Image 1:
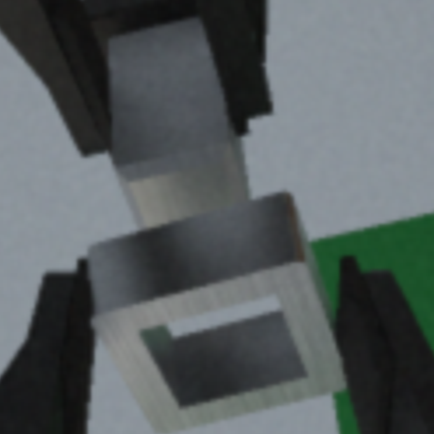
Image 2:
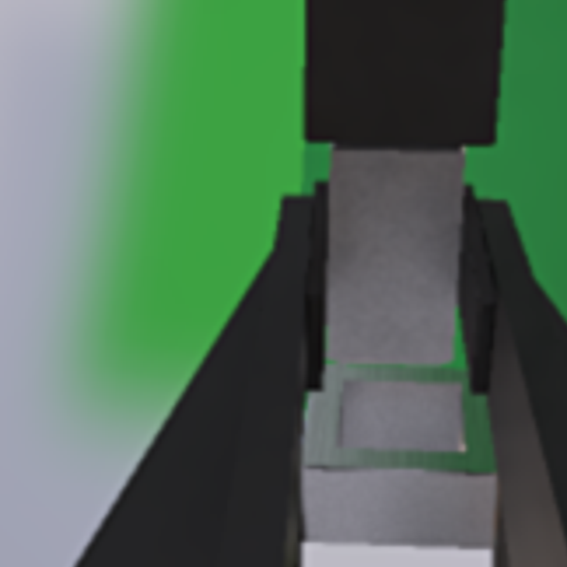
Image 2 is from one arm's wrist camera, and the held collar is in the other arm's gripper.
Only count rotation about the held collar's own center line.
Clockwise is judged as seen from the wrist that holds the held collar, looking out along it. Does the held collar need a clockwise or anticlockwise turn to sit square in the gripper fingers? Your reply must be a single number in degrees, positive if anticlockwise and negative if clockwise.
-18
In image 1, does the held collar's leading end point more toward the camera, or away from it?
Away
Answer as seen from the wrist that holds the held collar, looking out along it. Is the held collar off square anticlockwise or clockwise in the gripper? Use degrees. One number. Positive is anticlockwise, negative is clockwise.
18
